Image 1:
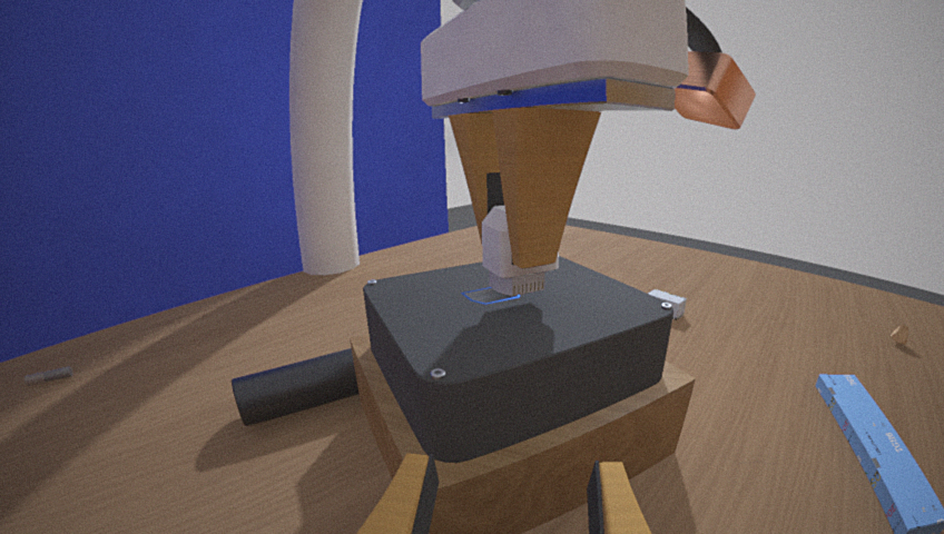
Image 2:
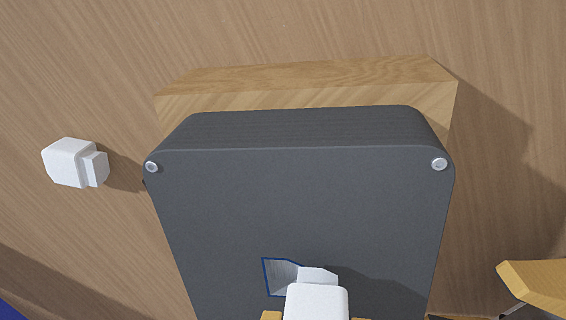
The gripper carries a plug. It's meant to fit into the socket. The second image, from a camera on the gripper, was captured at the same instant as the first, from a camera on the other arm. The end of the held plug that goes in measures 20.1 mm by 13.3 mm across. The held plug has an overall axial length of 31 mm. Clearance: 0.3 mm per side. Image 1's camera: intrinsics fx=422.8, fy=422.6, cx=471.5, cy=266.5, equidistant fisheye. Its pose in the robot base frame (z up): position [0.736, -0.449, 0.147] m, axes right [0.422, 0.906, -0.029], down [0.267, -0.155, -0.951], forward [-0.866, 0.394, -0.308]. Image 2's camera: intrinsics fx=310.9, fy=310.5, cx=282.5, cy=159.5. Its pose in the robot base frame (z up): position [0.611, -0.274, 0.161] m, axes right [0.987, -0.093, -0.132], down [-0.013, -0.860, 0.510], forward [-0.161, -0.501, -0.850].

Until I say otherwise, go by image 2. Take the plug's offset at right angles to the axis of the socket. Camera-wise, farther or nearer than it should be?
Nearer
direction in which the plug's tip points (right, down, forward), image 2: [0.13, -0.51, 0.85]
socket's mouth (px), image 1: x=493, y=294
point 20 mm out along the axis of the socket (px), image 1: x=493, y=247
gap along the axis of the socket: 0.64 cm

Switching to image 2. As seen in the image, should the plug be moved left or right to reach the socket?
Left

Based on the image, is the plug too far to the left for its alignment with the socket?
No
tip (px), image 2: x=317, y=286

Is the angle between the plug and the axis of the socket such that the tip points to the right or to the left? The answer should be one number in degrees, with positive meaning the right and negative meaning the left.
0
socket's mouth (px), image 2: x=284, y=278
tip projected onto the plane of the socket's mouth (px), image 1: x=519, y=302

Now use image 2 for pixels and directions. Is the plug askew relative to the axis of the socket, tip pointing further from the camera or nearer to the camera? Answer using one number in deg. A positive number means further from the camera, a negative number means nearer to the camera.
0
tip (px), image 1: x=520, y=287
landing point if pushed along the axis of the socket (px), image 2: x=318, y=272
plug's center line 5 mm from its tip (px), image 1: x=520, y=275
